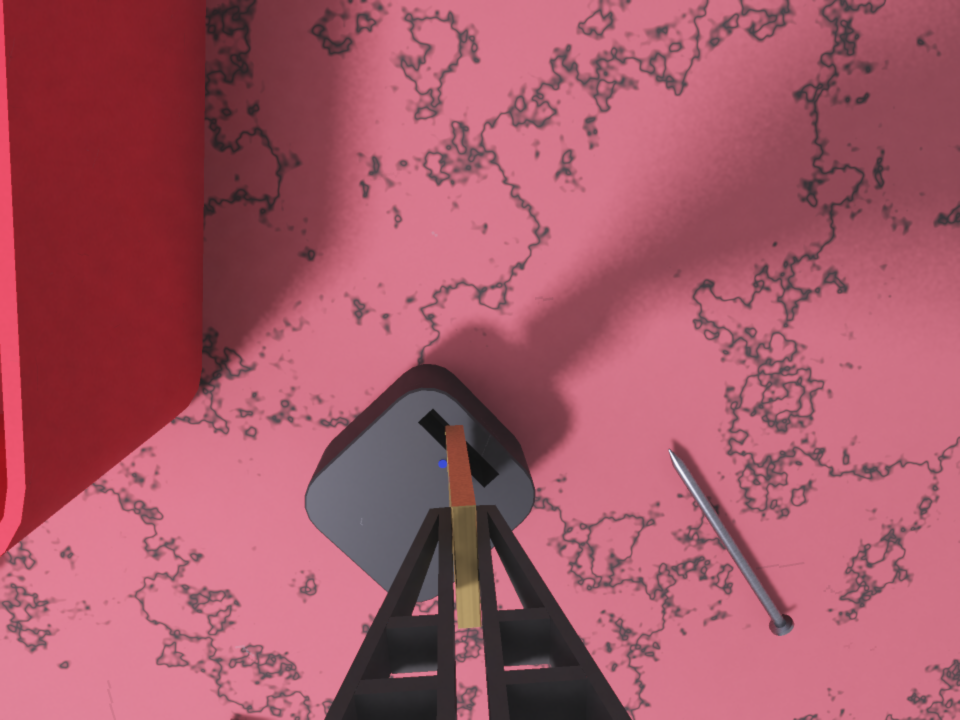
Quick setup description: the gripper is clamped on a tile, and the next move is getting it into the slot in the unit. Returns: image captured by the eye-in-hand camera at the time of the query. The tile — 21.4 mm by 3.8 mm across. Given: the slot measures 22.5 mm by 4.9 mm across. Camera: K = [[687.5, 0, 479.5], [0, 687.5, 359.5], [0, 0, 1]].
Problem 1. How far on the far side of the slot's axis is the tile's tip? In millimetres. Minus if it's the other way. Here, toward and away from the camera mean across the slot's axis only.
2
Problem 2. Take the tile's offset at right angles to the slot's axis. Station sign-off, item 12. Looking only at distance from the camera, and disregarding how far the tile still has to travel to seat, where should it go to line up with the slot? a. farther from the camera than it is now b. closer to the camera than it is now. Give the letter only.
b
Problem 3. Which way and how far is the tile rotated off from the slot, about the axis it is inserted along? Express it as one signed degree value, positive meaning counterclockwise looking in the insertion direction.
-41°
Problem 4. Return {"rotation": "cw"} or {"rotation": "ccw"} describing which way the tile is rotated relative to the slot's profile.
{"rotation": "cw"}
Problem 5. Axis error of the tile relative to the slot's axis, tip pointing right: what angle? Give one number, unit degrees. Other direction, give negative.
-1
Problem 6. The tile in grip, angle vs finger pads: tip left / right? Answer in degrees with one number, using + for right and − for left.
-2
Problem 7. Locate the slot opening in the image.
[459, 448]
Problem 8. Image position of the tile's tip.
[456, 471]
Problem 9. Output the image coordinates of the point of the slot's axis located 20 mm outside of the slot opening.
[461, 482]
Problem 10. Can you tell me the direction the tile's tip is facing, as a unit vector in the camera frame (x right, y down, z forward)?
[-0.07, -0.21, 0.97]
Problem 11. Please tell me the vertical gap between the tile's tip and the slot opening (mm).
10 mm
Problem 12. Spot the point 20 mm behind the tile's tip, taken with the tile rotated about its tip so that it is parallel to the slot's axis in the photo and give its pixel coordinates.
[459, 511]
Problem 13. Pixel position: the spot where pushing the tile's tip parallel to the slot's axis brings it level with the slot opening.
[455, 455]
